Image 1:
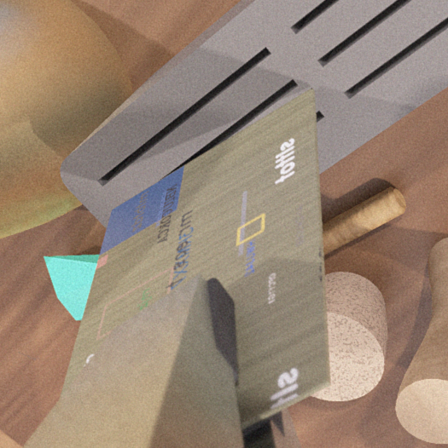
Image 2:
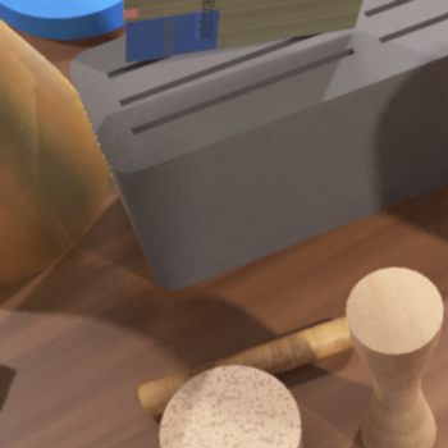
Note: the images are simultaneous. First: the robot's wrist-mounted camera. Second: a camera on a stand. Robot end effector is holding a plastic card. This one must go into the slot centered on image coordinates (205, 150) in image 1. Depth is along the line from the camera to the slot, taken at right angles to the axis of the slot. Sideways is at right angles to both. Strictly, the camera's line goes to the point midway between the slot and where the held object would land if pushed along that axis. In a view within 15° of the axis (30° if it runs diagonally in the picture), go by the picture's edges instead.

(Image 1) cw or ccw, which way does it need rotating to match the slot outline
ccw

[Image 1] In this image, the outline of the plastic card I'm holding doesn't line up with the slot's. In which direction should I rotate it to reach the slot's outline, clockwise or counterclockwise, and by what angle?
Counterclockwise, 8°.

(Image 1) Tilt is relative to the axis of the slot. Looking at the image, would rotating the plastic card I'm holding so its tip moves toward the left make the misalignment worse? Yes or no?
Yes

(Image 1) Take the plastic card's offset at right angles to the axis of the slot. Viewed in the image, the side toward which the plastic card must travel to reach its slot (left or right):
Left

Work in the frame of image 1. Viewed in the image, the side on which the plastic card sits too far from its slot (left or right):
Right

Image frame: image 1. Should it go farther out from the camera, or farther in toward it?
Farther out from the camera, 3 mm.

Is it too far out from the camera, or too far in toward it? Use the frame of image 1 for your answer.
Too far in toward the camera, 3 mm.

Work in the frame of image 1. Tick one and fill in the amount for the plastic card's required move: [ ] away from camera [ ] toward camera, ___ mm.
Away from camera, 3 mm
